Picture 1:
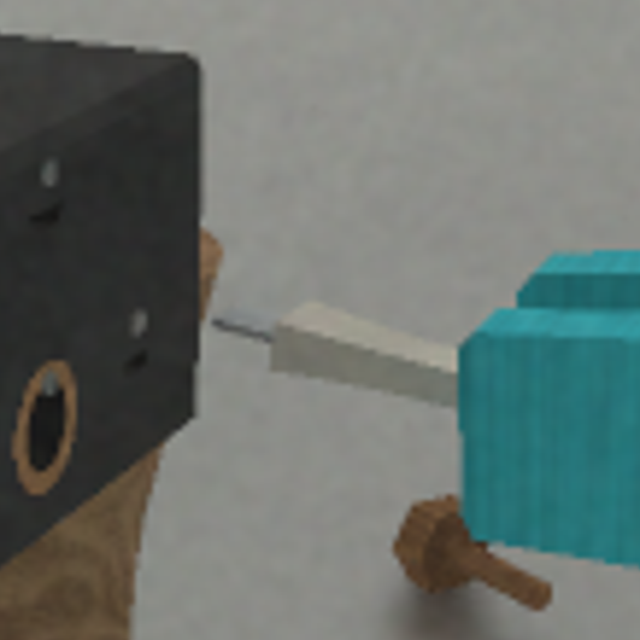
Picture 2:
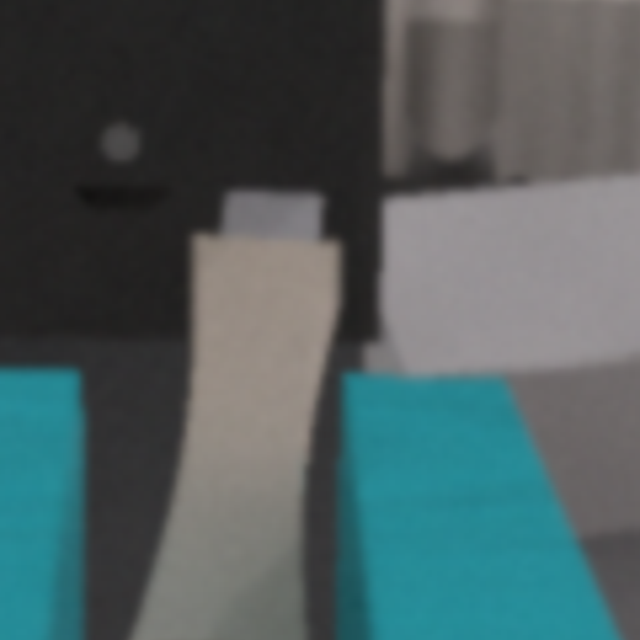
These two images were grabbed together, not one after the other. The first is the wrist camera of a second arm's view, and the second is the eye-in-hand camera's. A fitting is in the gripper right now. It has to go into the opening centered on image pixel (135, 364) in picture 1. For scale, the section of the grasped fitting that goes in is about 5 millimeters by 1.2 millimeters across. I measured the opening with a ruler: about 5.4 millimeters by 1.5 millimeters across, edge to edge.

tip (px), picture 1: (222, 317)
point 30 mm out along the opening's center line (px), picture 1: (491, 419)
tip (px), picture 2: (274, 202)
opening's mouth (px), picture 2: (122, 198)
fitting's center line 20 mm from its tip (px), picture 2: (245, 459)
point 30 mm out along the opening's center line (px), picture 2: (71, 547)
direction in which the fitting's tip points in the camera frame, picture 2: [0.09, -0.43, 0.90]
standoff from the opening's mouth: 4.1 mm
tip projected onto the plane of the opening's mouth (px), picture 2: (275, 164)
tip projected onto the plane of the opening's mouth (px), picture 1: (177, 310)
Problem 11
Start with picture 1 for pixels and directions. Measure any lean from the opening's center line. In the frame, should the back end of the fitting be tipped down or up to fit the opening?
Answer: up
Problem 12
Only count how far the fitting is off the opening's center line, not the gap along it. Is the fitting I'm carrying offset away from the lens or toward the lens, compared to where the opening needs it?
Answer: It's offset away from the lens.
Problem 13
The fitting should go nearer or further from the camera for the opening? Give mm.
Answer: Nearer, 7.3 mm.
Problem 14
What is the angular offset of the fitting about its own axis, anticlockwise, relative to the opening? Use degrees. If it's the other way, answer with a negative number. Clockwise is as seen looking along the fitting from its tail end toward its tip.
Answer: -1
